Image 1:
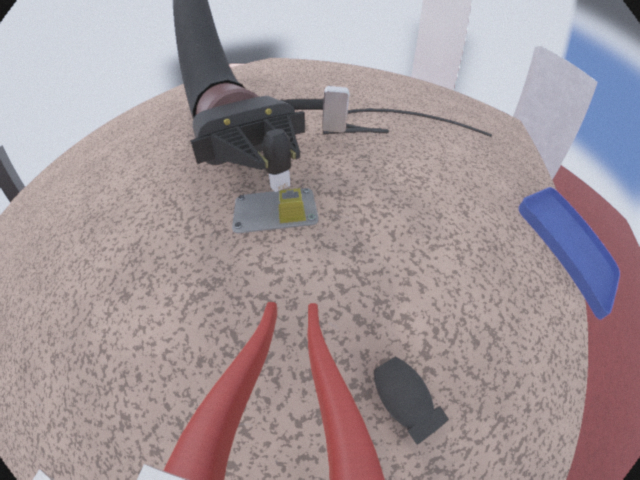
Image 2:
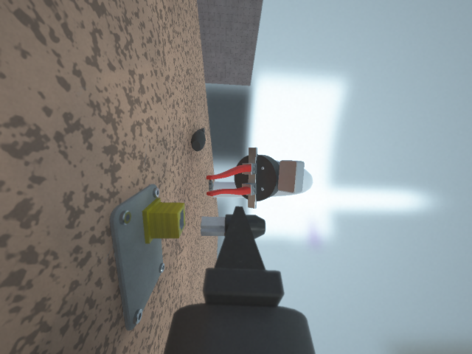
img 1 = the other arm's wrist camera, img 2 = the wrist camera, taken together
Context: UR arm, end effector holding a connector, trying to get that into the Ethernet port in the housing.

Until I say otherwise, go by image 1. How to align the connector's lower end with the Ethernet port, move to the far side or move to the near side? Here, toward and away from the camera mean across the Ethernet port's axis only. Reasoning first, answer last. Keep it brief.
Image 1: tip at (280, 186), Ethernet port at (290, 195)
Image 2: tip at (201, 226), Ethernet port at (182, 219)
Let g be the gap along the axis, d the offset away from image 1's camera, and s the offset to the right in image 1
s ≈ -6.3 mm
In image 1 it looks 6.4 mm out along the axis: 0.77 g + 0.63 d + 0.01 s = 6.4
In image 2 it looks 12.5 mm out along the axis: 0.97 g - 0.2 d - 0.11 s = 12.5
Solving: g = 11.4 mm, d = -3.7 mm
Final answer: Far side
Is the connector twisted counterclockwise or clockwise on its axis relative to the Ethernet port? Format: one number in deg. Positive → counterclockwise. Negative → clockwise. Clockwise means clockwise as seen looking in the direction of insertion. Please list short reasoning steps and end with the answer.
Across its tip, its midline runs from (273, 189) to (287, 183)
Matched to the Ethernet port, that would run from (272, 187) to (289, 185)
So it's rolled about 27° counterclockwise
Final answer: +27
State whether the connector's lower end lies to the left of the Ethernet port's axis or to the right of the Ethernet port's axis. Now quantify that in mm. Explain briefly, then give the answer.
Tip at (280, 186), Ethernet port at (290, 195)
Gap along the axis ≈ 11.4 mm
Pushed straight in, it lands at (281, 199)
Its miss has a component of 8.8 px left
Scale that way ≈ 1.38 px/mm
Offset = 8.8 / 1.38 = 6.4 mm
Final answer: Left, 6.4 mm
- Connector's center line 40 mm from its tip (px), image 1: (275, 133)
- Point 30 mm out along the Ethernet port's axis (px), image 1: (287, 159)
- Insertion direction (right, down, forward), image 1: [-0.02, 0.64, 0.77]
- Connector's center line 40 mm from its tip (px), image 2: (262, 226)
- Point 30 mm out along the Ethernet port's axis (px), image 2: (230, 220)
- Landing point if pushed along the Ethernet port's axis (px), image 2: (183, 225)
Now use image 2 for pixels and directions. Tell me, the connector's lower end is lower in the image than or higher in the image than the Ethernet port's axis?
Lower
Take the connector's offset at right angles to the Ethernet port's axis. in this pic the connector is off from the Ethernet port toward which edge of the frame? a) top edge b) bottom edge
b
